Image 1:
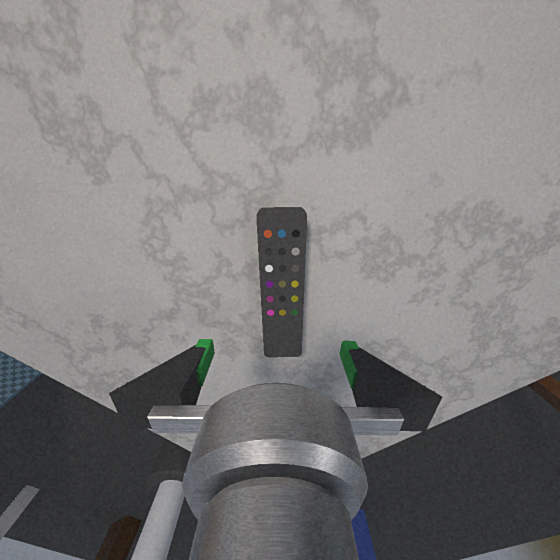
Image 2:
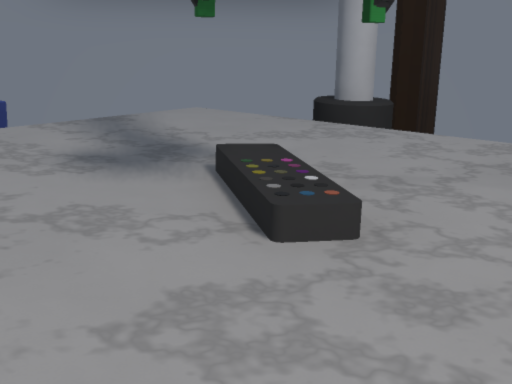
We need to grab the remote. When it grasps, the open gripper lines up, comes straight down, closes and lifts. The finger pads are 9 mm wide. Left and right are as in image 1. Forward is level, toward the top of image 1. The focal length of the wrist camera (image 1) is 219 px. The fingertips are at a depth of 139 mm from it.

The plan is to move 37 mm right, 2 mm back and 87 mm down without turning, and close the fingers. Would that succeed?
No

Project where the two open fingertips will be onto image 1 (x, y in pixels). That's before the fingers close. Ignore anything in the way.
(275, 287) and (355, 288)

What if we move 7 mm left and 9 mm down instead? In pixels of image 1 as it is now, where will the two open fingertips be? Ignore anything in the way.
(207, 337) and (326, 339)

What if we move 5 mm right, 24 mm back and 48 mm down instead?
(238, 329) and (329, 330)

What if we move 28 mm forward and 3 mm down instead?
(209, 306) and (344, 308)

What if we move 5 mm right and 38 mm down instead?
(233, 312) and (334, 314)

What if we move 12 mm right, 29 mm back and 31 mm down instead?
(243, 347) and (341, 348)

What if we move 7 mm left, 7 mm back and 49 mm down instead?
(223, 312) and (317, 313)

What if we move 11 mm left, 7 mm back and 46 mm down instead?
(217, 314) and (312, 315)

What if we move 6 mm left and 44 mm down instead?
(221, 308) and (319, 309)
